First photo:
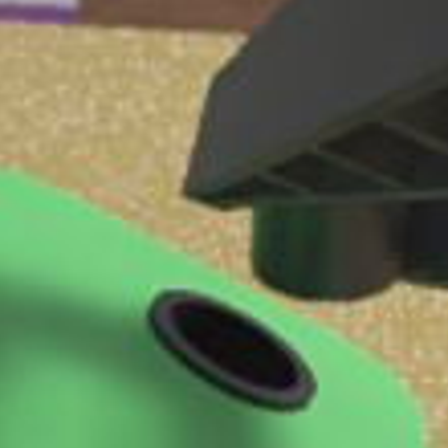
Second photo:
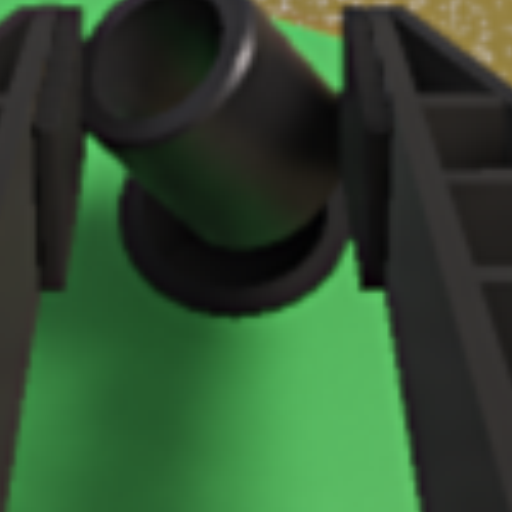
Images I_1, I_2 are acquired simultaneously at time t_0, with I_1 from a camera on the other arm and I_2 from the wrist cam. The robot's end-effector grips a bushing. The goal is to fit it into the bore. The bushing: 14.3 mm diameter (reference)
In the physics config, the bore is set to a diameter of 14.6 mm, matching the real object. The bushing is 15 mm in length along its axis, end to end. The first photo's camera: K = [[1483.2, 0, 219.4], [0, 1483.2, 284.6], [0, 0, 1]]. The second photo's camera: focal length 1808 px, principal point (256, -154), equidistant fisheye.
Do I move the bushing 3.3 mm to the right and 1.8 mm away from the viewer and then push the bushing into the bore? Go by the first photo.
No. That move goes the wrong way. Tilt the bushing's rear end 26 degrees to the right and 16 degrees away from the viewer, pivoting on its leading end. Move the bushing 3.3 mm to the left and 1.8 mm away from the viewer. Then slide it straight in.
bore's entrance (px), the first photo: (235, 344)
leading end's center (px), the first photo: (325, 263)
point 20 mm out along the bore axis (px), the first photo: (339, 173)
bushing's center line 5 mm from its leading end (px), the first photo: (327, 216)
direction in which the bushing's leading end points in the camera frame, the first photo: [0.01, 0.86, 0.51]
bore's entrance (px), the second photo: (235, 207)
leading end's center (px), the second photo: (263, 158)
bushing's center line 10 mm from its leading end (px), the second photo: (192, 88)
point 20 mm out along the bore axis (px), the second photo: (237, 60)
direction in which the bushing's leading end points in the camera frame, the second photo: [0.48, 0.60, 0.64]
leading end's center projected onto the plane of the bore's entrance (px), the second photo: (260, 243)
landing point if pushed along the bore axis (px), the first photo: (261, 368)
